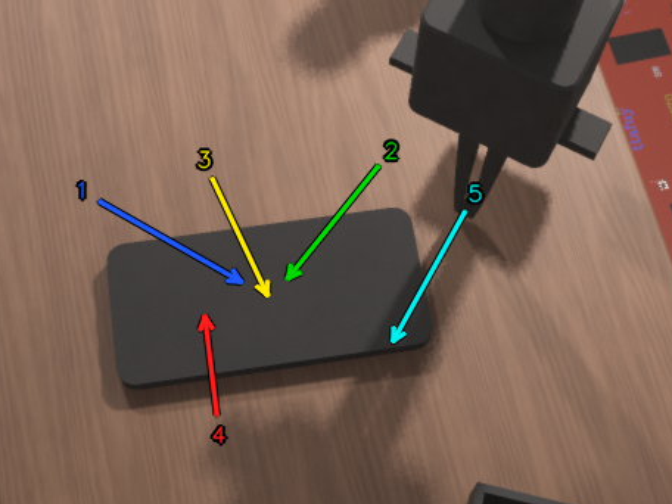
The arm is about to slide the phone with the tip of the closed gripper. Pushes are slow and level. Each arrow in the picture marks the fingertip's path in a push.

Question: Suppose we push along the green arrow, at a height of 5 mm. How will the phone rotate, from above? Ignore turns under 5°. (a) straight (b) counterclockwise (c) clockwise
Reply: c
